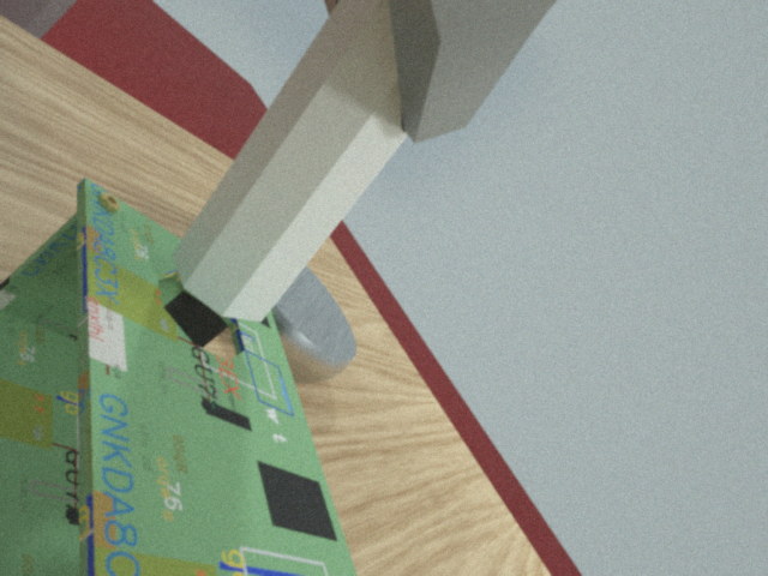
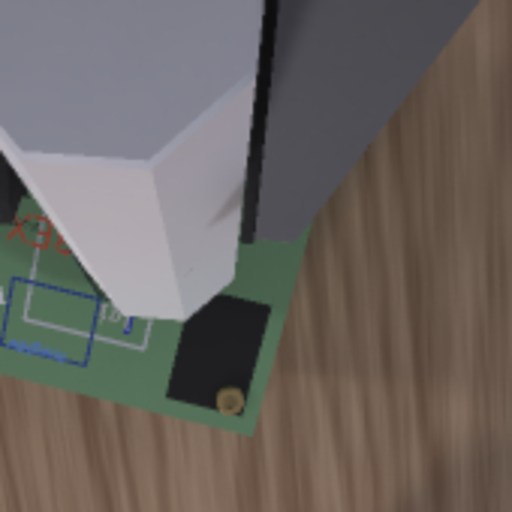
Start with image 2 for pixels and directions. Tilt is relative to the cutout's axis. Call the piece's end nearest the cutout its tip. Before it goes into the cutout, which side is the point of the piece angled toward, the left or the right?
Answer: It's angled toward the left.

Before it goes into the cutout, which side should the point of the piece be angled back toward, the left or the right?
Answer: It should be angled back toward the right.

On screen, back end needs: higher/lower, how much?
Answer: Lower, 15°

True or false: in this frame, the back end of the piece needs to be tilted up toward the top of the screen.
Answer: False

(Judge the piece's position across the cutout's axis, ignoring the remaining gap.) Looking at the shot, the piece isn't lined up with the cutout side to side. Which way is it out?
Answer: Right

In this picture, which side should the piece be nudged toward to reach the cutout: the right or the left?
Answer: It should be nudged toward the left.

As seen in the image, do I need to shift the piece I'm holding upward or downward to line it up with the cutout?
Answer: upward

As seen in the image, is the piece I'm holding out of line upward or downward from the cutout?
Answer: downward

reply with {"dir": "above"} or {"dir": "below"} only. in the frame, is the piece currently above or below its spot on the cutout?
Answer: {"dir": "below"}
